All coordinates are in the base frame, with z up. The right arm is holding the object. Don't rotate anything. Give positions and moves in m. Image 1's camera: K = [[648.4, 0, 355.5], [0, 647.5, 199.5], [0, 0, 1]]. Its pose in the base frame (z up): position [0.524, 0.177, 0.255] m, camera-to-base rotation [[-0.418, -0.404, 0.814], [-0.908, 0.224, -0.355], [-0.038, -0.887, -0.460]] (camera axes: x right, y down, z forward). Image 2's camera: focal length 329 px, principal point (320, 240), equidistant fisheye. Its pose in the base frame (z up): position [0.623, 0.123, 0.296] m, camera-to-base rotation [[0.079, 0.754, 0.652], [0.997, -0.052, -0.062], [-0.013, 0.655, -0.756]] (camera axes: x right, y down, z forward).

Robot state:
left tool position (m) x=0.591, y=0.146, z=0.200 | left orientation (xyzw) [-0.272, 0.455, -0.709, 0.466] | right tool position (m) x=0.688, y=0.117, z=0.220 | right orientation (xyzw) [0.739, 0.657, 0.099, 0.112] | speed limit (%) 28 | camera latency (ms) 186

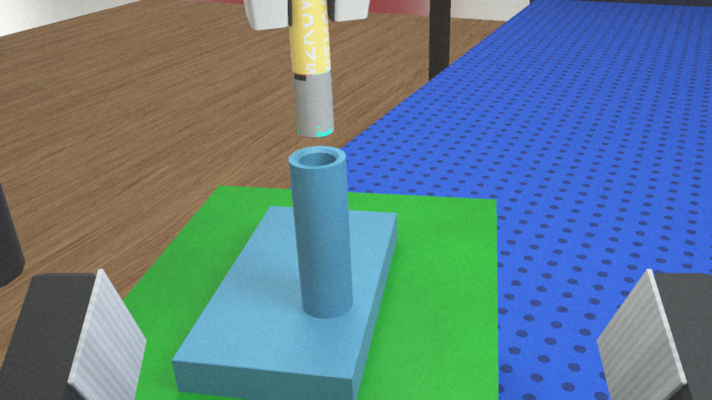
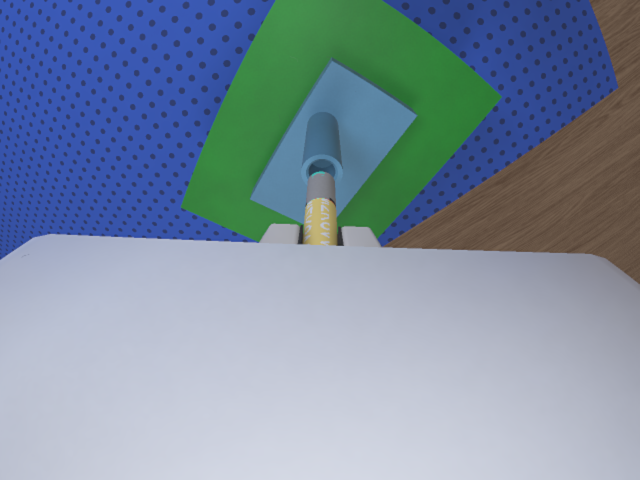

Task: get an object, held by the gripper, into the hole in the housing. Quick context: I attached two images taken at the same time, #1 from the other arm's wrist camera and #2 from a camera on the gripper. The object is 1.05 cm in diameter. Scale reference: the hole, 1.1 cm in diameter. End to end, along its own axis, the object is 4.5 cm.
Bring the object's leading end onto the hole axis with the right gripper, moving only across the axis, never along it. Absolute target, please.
x=0.688, y=0.117, z=0.220
